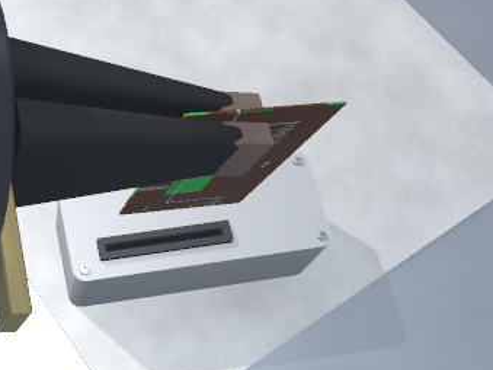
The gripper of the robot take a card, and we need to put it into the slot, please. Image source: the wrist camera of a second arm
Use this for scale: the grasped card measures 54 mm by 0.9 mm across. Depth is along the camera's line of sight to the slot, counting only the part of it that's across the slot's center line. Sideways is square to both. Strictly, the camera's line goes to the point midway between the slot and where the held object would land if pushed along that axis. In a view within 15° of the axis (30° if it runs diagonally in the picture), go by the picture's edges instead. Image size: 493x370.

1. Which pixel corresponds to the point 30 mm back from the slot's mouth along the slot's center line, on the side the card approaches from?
[177, 210]

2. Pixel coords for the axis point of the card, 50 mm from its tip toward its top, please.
[224, 157]

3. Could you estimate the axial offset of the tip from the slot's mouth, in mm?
32 mm

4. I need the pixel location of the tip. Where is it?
[179, 208]

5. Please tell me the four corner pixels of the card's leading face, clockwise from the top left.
[122, 212], [235, 201], [236, 203], [122, 214]

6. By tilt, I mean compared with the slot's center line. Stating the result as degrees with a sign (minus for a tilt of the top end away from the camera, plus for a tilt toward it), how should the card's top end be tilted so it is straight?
-2°

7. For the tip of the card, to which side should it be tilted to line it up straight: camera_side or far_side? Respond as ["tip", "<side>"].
["tip", "camera_side"]

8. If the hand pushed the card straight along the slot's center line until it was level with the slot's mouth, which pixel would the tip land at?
[166, 239]

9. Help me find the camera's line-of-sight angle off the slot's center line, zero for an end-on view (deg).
26°

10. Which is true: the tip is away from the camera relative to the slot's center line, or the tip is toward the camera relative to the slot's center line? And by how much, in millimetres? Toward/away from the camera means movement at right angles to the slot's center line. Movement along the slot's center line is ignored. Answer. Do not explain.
0 mm

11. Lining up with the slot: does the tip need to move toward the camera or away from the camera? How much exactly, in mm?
0 mm

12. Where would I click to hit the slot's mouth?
[165, 239]

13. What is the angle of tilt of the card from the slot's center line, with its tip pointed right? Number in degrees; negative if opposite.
-8

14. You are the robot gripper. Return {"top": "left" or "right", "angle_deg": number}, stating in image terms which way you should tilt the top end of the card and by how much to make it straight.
{"top": "left", "angle_deg": 8}

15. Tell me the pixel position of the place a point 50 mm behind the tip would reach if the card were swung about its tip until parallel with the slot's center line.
[206, 145]
